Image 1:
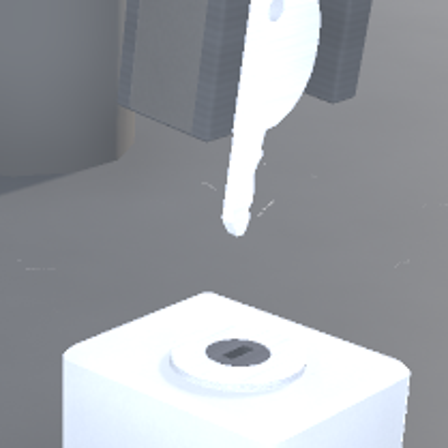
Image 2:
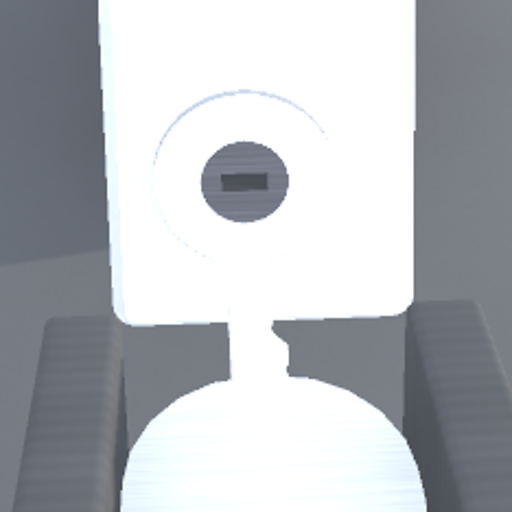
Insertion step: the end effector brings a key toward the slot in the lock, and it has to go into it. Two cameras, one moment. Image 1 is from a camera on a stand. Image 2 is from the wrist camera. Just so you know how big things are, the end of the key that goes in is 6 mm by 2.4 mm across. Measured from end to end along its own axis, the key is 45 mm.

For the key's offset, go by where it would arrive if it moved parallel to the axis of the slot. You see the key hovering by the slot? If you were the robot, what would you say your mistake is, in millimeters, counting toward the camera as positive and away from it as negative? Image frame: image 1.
-1 mm

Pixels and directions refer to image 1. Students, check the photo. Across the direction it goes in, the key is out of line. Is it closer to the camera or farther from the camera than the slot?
Farther

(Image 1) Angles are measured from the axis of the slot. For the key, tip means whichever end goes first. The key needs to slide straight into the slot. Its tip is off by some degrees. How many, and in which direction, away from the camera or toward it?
3 degrees, away from the camera.

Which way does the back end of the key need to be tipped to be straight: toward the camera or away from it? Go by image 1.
The back end needs to be tipped away from the camera.

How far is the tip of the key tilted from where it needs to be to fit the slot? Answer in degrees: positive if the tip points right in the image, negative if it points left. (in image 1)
-5°

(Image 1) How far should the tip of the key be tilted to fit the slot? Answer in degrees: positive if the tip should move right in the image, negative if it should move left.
+5°

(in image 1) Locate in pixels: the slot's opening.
[237, 352]

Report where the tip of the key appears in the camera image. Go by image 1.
[235, 232]

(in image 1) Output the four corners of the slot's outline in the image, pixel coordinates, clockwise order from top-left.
[221, 355], [243, 345], [254, 349], [232, 359]

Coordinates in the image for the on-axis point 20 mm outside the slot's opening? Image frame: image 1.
[243, 248]

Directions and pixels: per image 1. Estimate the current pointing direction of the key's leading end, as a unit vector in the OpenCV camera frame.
[-0.10, 0.83, 0.56]

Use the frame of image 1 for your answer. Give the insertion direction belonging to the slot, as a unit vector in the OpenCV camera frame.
[-0.02, 0.87, 0.50]

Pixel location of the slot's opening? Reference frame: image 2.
[244, 182]

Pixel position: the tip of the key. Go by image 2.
[251, 263]

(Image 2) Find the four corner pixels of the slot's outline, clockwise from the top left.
[221, 174], [267, 172], [268, 190], [221, 191]

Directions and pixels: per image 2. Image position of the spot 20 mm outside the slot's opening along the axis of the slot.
[251, 266]

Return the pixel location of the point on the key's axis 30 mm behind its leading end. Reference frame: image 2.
[270, 487]

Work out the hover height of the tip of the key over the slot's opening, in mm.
22 mm

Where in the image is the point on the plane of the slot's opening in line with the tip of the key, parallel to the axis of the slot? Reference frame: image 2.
[244, 168]

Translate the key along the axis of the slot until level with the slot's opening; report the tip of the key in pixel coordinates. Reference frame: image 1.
[229, 349]

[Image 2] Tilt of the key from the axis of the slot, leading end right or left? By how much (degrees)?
0°
